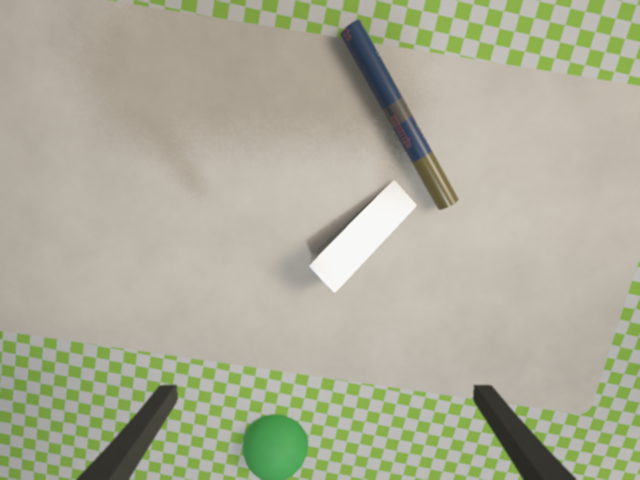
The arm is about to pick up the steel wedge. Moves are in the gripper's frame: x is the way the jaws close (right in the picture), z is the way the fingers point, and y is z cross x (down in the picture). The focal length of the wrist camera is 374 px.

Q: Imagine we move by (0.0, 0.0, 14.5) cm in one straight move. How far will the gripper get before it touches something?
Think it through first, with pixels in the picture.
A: Path of the gripper's tip: (324, 391) to (324, 275)
Height above the table: 16.4 cm to 2.0 cm
Nothing is in the way.
Answer: All the way

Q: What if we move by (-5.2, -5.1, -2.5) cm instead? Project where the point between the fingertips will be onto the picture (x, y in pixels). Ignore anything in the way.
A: (124, 267)

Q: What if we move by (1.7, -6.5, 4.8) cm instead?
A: (361, 194)

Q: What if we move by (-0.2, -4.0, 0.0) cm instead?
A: (318, 281)

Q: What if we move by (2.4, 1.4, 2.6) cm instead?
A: (382, 385)
